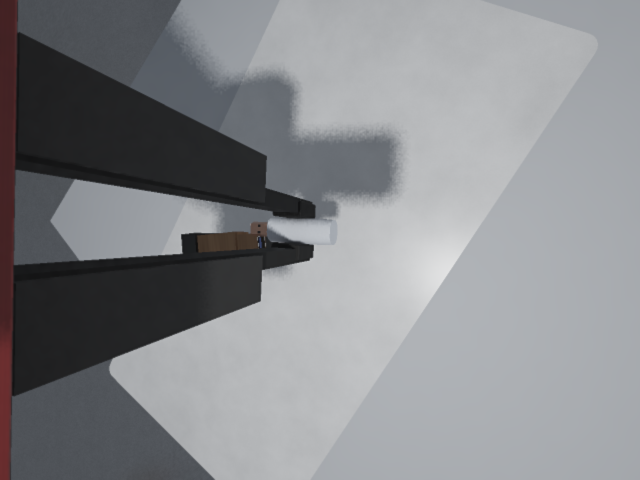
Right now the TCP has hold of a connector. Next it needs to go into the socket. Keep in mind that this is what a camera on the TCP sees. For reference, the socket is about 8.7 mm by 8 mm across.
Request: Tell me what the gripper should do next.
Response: Swing the connector's rear end 8 deg up in the image and 4 deg away from the camera, pivoting on its tip. Move the connector 8.4 mm down in the image and 10.2 mm away from the camera. Then push it straight in.
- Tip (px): (254, 228)
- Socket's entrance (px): (261, 242)
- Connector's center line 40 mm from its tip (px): (320, 231)
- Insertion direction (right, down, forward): [-0.95, 0.09, 0.30]
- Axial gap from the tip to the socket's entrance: 1.9 mm
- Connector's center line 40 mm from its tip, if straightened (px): (321, 221)
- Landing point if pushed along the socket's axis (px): (251, 229)
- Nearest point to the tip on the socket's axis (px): (264, 242)
